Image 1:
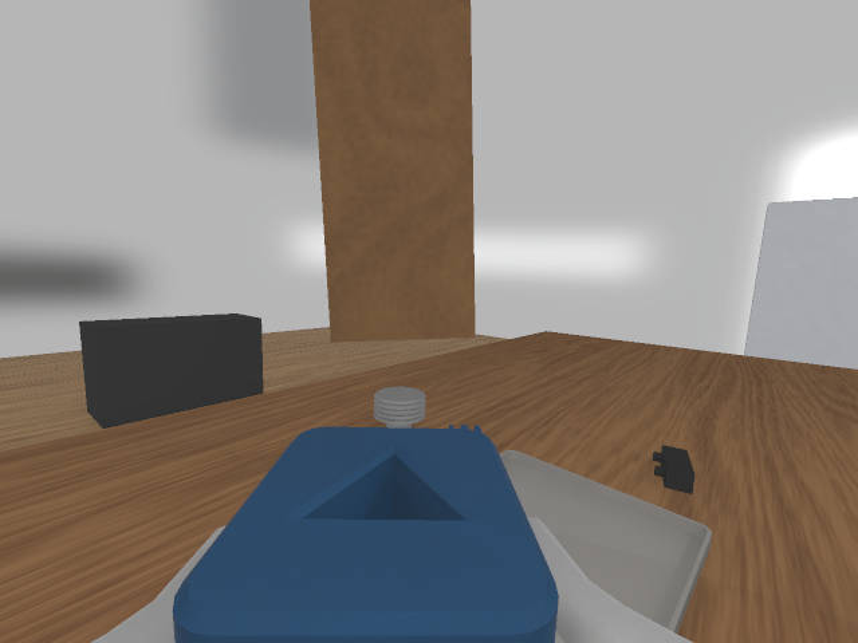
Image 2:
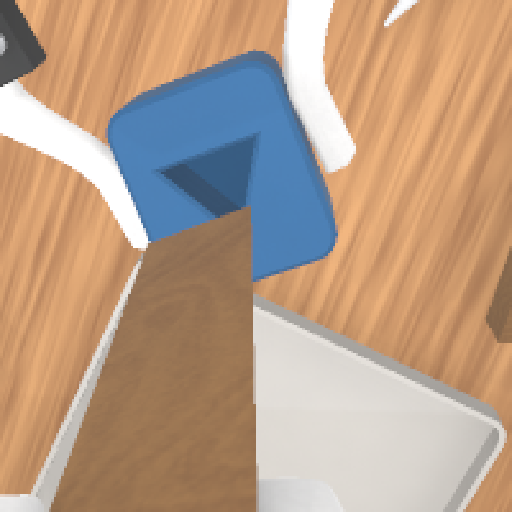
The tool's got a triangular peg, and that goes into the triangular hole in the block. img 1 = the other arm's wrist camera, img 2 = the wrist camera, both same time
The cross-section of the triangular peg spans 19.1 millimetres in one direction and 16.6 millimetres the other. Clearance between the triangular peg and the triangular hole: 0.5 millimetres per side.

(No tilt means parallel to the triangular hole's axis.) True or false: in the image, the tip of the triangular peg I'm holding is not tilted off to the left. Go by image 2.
False
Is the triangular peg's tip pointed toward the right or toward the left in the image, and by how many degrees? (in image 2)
Toward the left, 3°
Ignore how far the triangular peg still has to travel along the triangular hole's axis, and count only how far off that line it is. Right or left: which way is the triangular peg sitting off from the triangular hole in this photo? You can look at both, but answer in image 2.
right
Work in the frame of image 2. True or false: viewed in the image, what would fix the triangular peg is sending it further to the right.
False
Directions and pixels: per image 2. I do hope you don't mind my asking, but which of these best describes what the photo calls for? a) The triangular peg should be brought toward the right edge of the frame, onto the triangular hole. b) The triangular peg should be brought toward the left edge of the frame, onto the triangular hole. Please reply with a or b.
b
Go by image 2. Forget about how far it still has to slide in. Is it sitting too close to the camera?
No
